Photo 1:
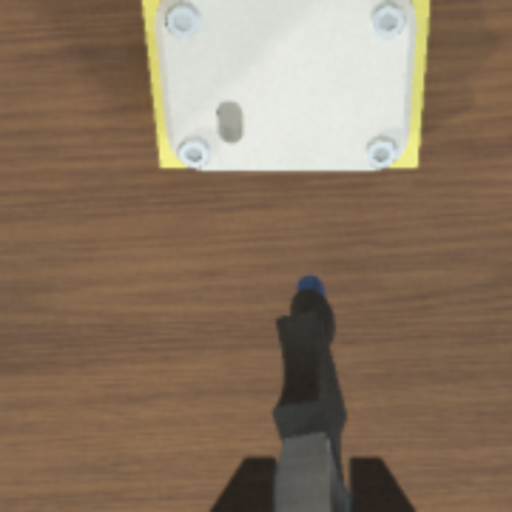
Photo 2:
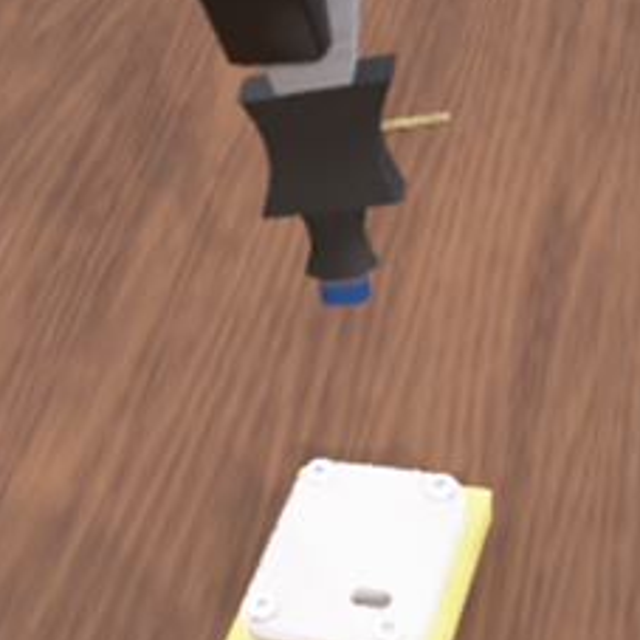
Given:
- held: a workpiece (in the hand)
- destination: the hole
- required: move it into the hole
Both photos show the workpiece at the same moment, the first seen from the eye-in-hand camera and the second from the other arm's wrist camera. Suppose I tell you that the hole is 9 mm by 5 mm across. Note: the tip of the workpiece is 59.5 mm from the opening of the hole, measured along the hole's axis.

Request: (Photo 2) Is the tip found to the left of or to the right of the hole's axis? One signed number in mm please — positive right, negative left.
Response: 4.0
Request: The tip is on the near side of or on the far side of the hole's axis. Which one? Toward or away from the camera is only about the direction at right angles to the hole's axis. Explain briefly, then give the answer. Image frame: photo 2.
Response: Photo 2: tip at (346, 297), hole at (370, 598)
Photo 1: tip at (312, 295), hole at (230, 122)
Let g be the gap along the axis, d the offset away from photo 2's camera, and s the offset to the right in photo 2
s ≈ 4.0 mm
In photo 2 it looks 47.9 mm out along the axis: 0.59 g + 0.81 d - 0.01 s = 47.9
In photo 1 it looks 23.1 mm out along the axis: 0.47 g - 0.48 d + 0.74 s = 23.1
Solving: g = 59.2 mm, d = 16.0 mm
=> far side
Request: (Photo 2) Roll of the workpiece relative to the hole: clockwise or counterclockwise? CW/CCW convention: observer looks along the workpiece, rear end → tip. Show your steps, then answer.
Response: Across its tip, its midline runs from (321, 299) to (370, 295)
Matched to the hole, that would run from (323, 296) to (370, 299)
So it's rolled about 12° counterclockwise
=> counterclockwise
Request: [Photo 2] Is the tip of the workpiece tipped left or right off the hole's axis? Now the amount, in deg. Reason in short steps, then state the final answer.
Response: Tip at (346, 297)
30 mm back along its center line: (321, 116)
If it were straight, that would be at (319, 116)
The difference has a component of 1.6 px right
At about 7.6 px/mm, that's 1.6 / 7.6 = 0.2 mm
Its rear end leans asin(0.2 / 30) = 0° that way
=> 0°
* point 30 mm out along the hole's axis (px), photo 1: (220, 205)
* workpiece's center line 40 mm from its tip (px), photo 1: (313, 491)
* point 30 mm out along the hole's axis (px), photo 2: (353, 498)
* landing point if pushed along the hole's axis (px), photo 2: (381, 534)
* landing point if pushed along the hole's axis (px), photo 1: (312, 109)
